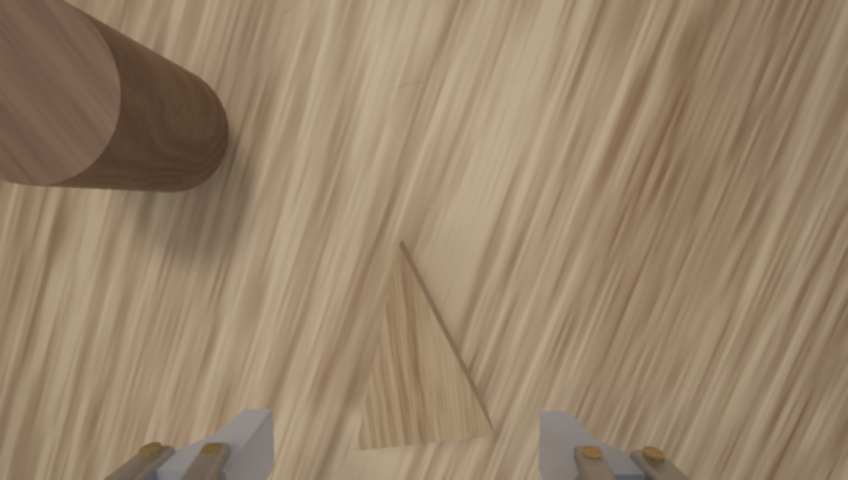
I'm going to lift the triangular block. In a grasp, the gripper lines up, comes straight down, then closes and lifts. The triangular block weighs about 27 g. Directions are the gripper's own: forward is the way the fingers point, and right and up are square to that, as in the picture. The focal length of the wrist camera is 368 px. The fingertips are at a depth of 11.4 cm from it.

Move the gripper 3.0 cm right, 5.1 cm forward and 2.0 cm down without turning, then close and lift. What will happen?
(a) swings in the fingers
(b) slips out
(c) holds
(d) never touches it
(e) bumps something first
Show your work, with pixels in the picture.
Open fingertips: (388, 410) and (570, 411)
Their height above the table: -0.2 cm
Way in: a finger hits the triangular block at (381, 419).
Answer: e

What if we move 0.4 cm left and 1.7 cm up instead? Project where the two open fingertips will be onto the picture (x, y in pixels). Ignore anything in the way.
(259, 386) and (528, 388)

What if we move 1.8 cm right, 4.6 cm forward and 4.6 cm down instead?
(361, 472) and (545, 474)

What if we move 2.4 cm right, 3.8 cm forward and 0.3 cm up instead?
(369, 373) and (568, 375)

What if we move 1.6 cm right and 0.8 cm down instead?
(326, 464) and (590, 466)

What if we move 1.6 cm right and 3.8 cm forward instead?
(349, 380) and (548, 382)

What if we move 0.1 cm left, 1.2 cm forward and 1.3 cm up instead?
(285, 379) and (527, 380)

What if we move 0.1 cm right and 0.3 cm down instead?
(277, 446) and (542, 448)
